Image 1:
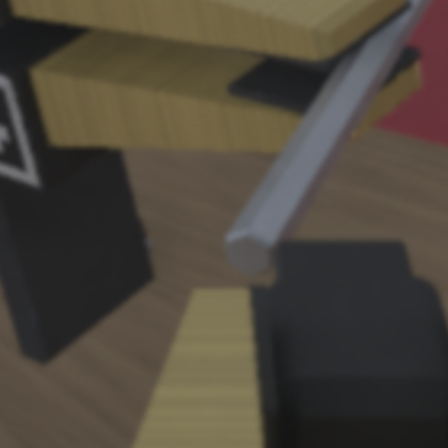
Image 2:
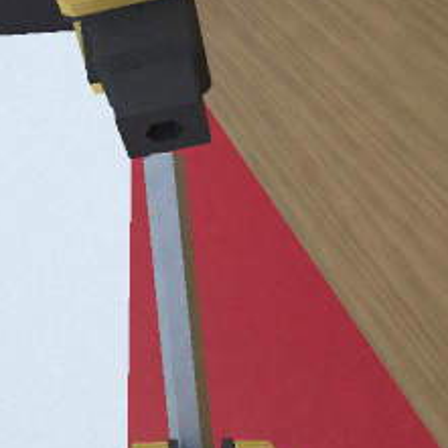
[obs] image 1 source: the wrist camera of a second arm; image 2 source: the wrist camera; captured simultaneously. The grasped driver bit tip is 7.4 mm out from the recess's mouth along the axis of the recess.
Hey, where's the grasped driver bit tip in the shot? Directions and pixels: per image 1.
(248, 255)

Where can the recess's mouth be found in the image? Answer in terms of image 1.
(339, 301)

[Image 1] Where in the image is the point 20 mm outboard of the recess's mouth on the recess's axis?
(320, 191)

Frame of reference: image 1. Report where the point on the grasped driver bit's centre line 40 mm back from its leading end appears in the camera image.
(373, 53)

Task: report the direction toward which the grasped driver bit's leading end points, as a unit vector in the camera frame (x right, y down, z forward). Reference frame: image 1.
[-0.36, 0.32, -0.88]

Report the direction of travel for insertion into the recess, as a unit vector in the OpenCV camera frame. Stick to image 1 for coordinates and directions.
[0.00, 0.24, -0.97]

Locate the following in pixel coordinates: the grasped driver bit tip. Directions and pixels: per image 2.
(163, 155)

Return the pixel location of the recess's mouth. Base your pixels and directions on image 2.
(164, 131)

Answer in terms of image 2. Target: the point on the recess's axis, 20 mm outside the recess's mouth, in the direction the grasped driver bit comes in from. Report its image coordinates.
(189, 276)

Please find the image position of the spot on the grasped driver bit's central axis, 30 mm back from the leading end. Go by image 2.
(189, 418)

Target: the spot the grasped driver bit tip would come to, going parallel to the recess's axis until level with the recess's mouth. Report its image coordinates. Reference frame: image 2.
(154, 102)

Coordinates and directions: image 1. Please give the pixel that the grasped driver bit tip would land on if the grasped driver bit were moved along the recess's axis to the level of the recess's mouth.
(251, 300)

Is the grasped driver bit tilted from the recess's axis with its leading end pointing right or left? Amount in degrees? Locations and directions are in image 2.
Right, 4.1°

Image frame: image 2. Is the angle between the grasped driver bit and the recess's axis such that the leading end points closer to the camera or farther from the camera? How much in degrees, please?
Closer, 21.7°

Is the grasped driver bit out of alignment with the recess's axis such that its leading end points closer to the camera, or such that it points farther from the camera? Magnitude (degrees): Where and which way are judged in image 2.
Closer, 21.7°

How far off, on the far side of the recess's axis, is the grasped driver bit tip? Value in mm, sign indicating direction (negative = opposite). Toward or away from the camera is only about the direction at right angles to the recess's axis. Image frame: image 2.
-7.0

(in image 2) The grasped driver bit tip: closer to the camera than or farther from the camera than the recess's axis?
Closer

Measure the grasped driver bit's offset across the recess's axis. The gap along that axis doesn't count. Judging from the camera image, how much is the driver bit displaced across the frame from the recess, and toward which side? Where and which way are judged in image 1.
7.0 mm toward the left
